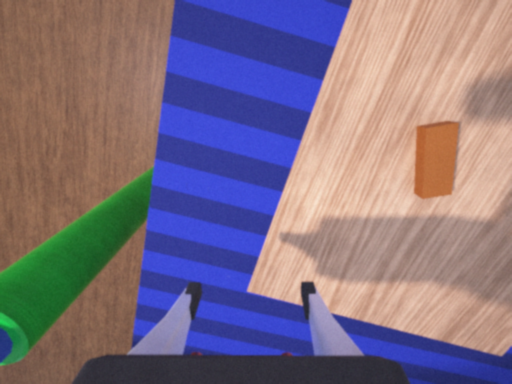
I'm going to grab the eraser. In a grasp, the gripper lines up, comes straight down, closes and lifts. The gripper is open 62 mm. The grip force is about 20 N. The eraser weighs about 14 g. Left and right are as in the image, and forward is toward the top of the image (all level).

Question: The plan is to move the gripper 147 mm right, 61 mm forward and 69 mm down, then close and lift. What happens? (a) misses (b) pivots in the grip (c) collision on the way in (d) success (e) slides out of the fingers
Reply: a

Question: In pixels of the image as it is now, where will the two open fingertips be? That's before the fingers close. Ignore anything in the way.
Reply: [403, 166] and [485, 164]

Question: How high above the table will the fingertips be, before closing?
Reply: 15 mm

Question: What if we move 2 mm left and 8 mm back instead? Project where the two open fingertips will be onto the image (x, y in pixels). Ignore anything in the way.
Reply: [200, 297] and [296, 297]

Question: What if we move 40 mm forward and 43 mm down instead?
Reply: [210, 202] and [296, 201]
